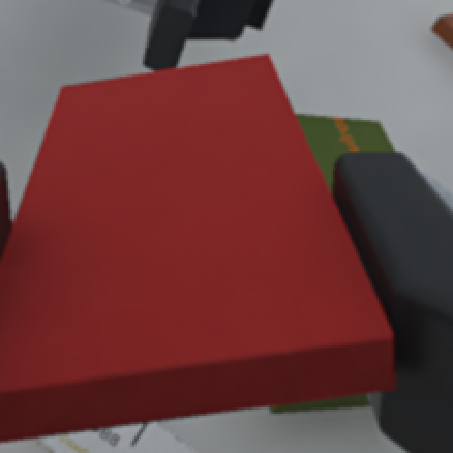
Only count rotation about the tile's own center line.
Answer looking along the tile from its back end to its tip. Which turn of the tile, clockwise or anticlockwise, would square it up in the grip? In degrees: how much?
8.4° clockwise
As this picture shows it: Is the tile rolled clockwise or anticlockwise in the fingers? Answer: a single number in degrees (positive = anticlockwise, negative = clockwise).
+8.4
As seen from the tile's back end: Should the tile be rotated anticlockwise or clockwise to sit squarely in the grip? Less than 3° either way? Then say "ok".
Clockwise
